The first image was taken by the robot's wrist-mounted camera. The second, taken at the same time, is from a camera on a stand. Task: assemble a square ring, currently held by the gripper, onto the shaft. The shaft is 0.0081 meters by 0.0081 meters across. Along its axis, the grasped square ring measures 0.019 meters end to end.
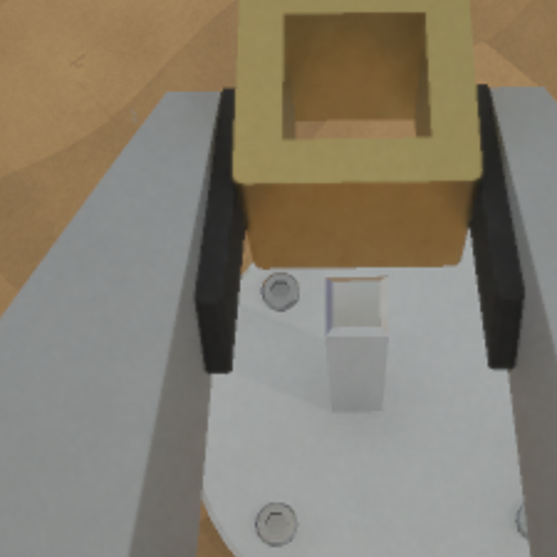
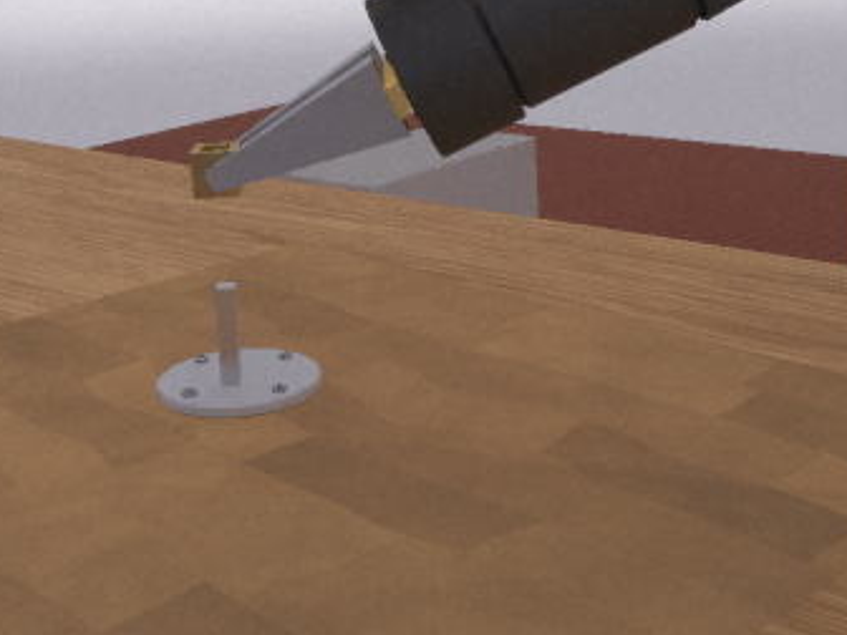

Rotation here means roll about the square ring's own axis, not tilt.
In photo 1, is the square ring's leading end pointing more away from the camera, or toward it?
away
